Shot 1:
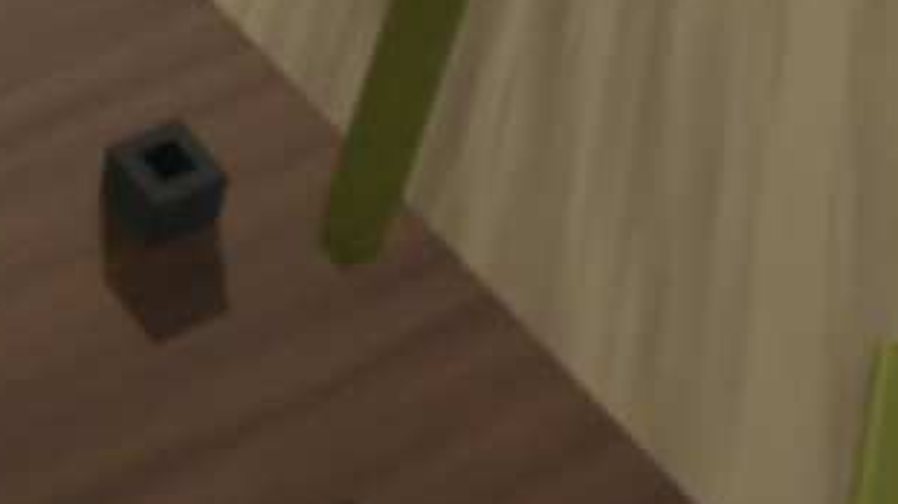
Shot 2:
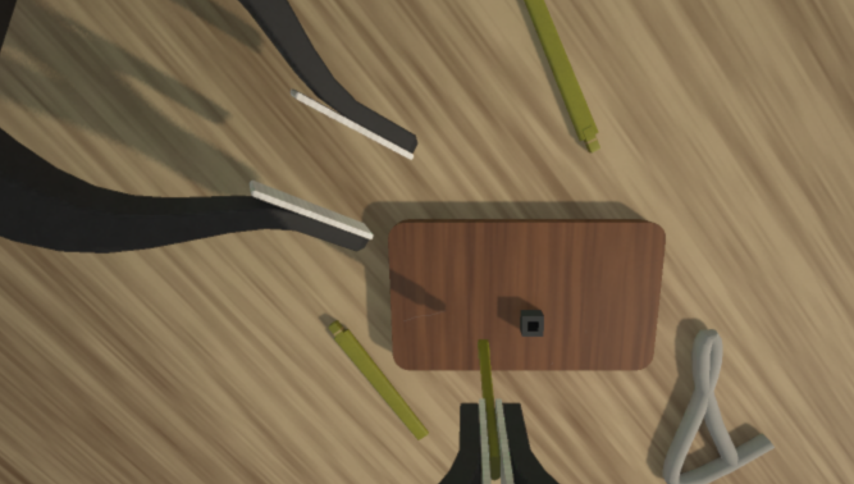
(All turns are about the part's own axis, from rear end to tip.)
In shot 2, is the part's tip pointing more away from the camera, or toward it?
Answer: away
